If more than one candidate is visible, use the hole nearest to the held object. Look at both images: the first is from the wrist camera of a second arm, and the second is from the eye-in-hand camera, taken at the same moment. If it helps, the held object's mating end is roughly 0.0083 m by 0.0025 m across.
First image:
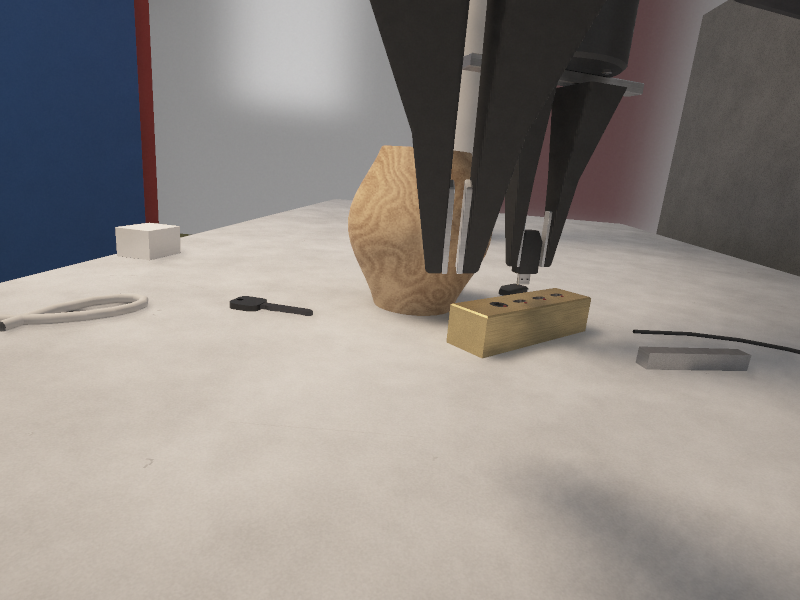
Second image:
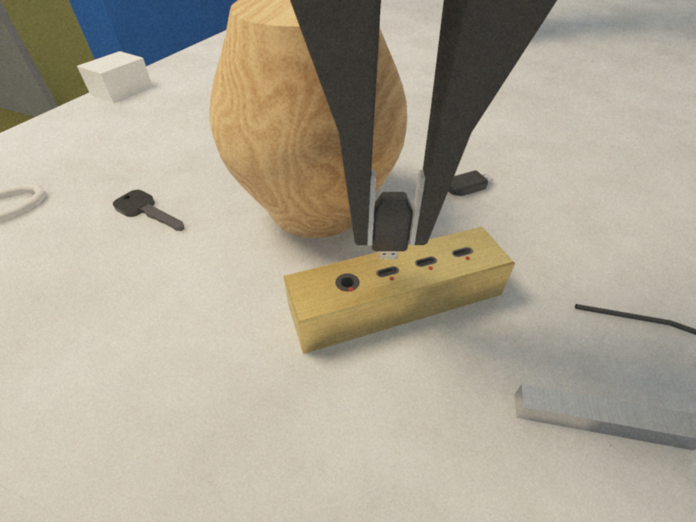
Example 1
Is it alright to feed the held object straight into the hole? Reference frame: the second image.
Not yet. Twist the held object 19° anticlockwise, as seen from its top. Shift the held object 0.5 mm to the right and 2.0 mm further from the camera. Then slide it straight in.
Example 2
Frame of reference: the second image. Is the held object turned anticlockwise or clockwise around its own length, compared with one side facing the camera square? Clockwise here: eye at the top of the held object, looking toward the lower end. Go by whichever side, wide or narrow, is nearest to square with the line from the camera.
Anticlockwise
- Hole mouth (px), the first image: (519, 301)
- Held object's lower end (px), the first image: (522, 284)
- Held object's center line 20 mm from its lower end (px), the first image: (527, 250)
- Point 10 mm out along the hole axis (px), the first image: (521, 284)
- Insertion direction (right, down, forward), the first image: [-0.08, 0.96, 0.26]
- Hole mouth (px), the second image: (387, 271)
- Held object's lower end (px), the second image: (387, 257)
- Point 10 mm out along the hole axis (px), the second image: (389, 255)
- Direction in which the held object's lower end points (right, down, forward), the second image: [0.00, 0.69, 0.72]
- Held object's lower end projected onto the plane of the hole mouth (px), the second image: (386, 274)
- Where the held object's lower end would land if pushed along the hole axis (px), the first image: (520, 302)
